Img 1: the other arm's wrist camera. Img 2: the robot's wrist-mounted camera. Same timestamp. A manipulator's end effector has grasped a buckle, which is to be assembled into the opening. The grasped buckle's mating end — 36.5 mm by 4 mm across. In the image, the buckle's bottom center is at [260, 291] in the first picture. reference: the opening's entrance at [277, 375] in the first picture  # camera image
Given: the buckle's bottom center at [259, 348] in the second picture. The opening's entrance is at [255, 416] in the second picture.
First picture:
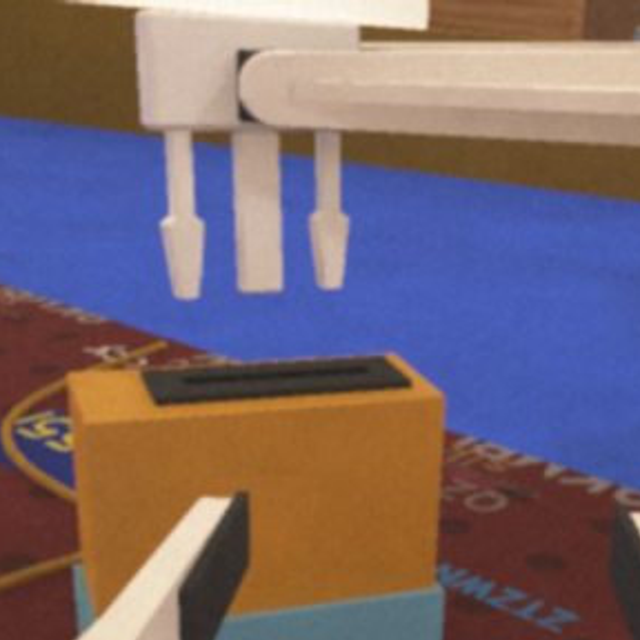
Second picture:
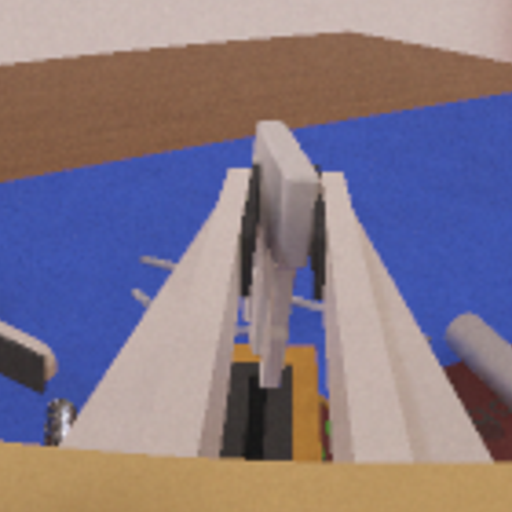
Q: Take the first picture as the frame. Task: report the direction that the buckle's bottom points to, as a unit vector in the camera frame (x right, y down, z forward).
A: [-0.02, 0.94, 0.34]

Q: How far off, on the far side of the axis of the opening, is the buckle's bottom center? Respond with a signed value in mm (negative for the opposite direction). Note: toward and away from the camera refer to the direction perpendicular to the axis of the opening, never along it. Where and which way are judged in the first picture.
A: -0.4

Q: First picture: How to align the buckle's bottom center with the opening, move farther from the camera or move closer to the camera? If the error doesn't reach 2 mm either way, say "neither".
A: neither

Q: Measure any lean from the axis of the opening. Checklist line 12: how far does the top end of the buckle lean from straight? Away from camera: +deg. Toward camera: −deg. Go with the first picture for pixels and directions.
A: 5°

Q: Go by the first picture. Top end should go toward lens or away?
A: toward

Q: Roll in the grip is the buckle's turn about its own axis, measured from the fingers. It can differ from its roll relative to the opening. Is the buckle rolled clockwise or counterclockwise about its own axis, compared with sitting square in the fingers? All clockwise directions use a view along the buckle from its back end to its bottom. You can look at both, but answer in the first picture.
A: Counterclockwise

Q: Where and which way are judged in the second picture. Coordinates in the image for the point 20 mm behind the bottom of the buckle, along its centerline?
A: [269, 268]

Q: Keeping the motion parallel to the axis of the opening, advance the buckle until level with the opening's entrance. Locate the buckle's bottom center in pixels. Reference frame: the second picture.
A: [257, 409]

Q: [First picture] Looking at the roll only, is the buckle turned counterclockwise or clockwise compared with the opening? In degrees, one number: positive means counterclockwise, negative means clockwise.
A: 10

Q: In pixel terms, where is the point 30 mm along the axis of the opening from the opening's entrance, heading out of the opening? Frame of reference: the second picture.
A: [257, 301]

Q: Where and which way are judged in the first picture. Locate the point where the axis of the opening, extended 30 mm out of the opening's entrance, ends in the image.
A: [277, 218]

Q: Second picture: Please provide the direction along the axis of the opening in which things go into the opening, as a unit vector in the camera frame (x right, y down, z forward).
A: [-0.04, 0.95, 0.31]

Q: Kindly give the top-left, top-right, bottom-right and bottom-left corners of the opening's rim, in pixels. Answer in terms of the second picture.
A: [249, 375], [267, 375], [262, 465], [241, 464]

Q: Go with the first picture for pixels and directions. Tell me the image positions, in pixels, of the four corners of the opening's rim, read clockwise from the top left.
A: [179, 377], [363, 366], [370, 372], [184, 385]

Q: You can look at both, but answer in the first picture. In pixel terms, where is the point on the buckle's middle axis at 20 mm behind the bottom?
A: [256, 181]

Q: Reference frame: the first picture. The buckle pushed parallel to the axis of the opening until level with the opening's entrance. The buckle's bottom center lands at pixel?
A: [261, 375]
